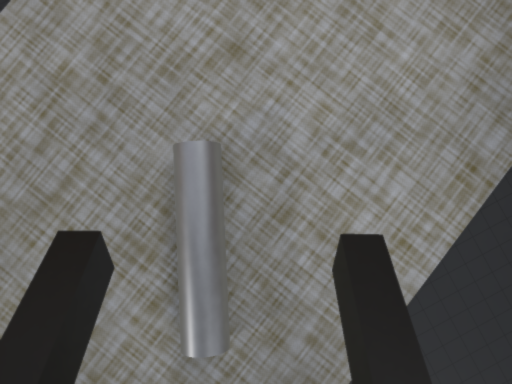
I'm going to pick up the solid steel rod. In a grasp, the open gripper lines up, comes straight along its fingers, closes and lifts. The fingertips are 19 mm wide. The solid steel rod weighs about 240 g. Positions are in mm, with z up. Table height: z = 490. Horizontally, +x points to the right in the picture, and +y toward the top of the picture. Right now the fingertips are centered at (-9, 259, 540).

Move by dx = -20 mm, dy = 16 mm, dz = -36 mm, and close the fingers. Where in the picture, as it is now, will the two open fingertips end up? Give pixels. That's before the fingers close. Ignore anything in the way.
(96, 202) and (271, 204)

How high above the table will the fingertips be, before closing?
14 mm

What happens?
It's held firmly, and lifts cleanly.
